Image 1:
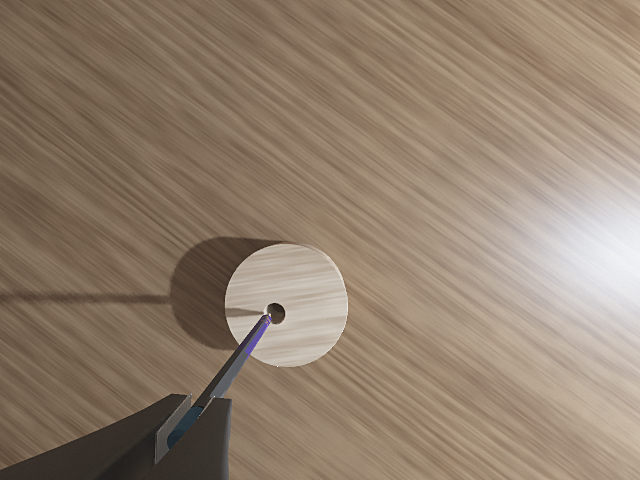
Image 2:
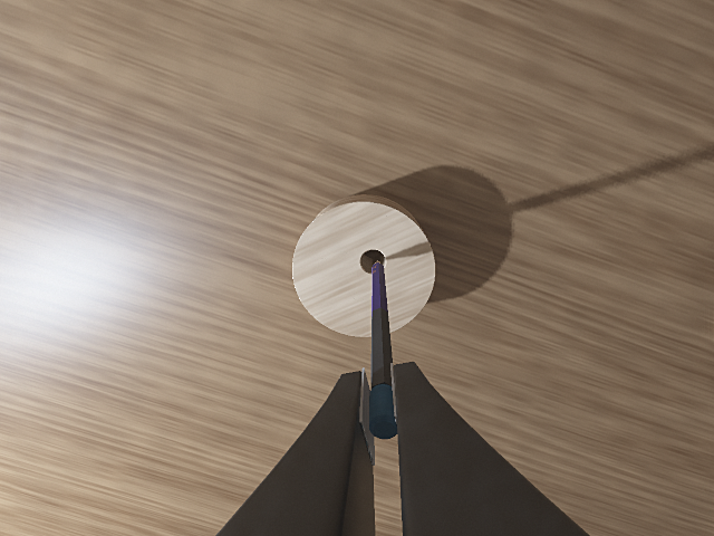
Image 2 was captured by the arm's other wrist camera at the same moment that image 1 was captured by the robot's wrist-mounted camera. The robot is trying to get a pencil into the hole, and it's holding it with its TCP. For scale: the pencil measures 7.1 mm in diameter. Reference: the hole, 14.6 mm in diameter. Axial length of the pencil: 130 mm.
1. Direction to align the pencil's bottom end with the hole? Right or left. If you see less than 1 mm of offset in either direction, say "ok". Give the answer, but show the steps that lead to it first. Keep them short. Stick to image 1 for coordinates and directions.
Leading end at [270, 313], hole at [274, 313]
Gap along the axis ≈ 0.2 mm
Pushed straight in, it lands at [270, 313]
Its miss has a component of 3.8 px left
Scale that way ≈ 1.44 px/mm
Offset = 3.8 / 1.44 = 2.6 mm
=> right

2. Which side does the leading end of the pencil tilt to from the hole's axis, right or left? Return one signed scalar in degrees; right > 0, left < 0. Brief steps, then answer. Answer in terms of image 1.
Leading end at [270, 313]
50 mm back along its center line: [252, 339]
If it were straight, that would be at [252, 339]
The difference has a component of 0.0 px right
At about 1.87 px/mm, that's 0.0 / 1.87 = 0.0 mm
Its tail end leans asin(0.0 / 50) = 0° that way
=> 0
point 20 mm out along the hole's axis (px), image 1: [268, 322]
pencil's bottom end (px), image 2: [377, 260]
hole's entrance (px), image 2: [373, 261]
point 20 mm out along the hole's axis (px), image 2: [373, 273]
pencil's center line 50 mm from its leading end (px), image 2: [378, 294]
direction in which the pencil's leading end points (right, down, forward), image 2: [0.05, -0.31, 0.95]
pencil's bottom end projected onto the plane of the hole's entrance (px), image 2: [377, 260]
